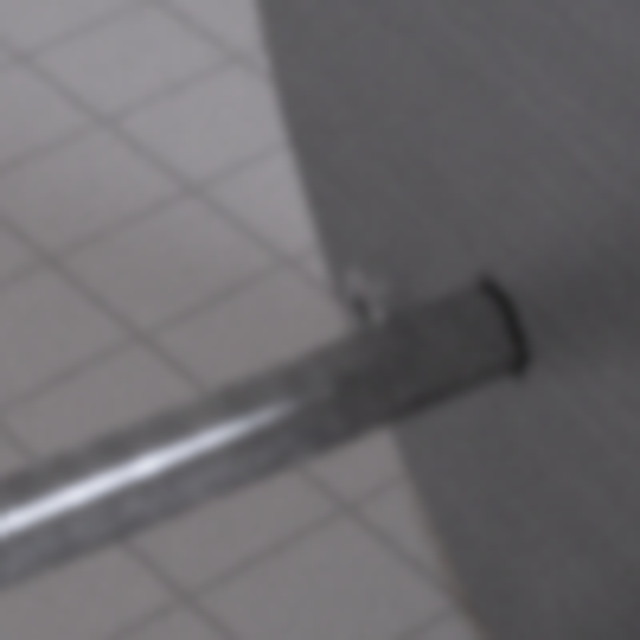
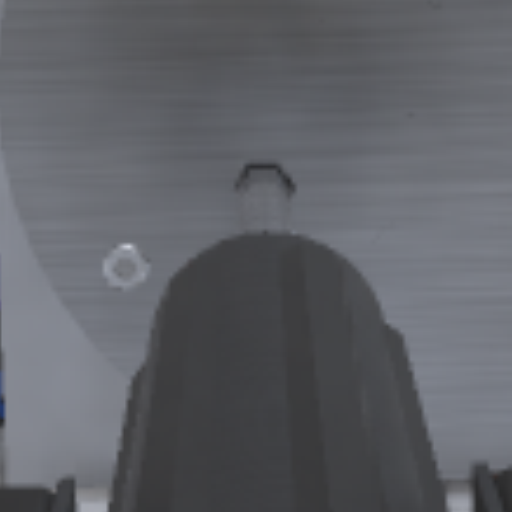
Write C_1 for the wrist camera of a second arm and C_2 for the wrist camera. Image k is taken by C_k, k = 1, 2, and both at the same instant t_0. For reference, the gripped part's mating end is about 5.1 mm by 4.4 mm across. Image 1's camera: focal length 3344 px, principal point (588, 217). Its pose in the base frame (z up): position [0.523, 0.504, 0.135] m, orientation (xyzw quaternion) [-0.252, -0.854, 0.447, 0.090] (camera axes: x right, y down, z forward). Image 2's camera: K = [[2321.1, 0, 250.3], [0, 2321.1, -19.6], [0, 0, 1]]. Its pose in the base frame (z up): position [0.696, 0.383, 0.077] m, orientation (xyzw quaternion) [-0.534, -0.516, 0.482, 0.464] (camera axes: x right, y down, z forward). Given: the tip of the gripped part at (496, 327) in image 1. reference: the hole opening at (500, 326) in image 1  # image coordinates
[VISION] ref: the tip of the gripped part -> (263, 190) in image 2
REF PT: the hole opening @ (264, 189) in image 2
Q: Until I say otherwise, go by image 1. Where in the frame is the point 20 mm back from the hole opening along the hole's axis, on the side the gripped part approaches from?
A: (139, 477)
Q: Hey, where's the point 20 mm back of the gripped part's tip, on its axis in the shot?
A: (135, 477)
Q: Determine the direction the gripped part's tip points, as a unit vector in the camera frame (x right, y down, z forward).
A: [0.86, -0.35, 0.38]
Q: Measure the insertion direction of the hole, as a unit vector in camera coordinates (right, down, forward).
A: [0.86, -0.35, 0.38]
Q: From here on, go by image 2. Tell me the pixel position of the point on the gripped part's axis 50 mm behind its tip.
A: (267, 310)
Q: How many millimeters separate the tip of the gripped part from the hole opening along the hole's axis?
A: 0.2 mm
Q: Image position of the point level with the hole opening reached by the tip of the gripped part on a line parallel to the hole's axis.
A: (263, 189)
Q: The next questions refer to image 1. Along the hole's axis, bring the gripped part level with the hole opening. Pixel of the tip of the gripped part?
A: (499, 326)
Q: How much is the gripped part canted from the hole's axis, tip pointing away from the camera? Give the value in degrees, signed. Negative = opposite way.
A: 0
